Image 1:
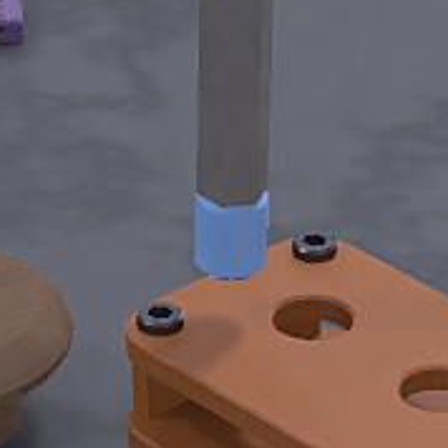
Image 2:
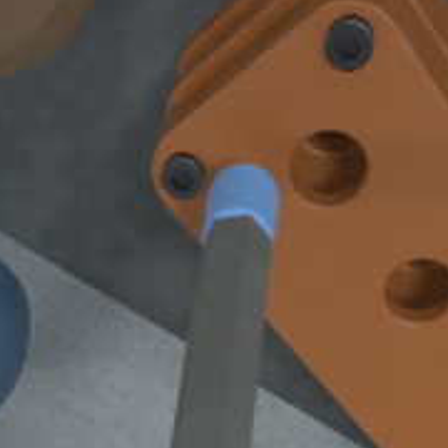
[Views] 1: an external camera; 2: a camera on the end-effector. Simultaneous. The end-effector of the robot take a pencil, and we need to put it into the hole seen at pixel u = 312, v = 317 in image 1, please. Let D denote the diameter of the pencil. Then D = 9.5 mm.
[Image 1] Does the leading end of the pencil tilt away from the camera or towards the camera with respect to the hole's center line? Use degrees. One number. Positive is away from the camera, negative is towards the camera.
2
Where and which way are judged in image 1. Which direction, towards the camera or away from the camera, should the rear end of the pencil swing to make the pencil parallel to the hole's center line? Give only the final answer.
Away
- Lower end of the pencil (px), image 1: (230, 265)
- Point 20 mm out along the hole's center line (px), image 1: (314, 186)
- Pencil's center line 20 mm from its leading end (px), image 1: (233, 134)
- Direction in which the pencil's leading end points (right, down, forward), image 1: [-0.08, 0.80, 0.60]
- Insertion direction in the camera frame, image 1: [-0.06, 0.82, 0.58]
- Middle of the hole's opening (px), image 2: (327, 171)
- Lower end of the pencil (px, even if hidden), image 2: (244, 193)
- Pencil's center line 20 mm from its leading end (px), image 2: (231, 284)
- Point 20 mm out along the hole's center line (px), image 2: (318, 254)
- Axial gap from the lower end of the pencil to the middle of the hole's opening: 7.8 mm
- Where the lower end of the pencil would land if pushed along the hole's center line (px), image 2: (249, 163)
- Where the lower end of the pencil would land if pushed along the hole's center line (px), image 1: (230, 315)
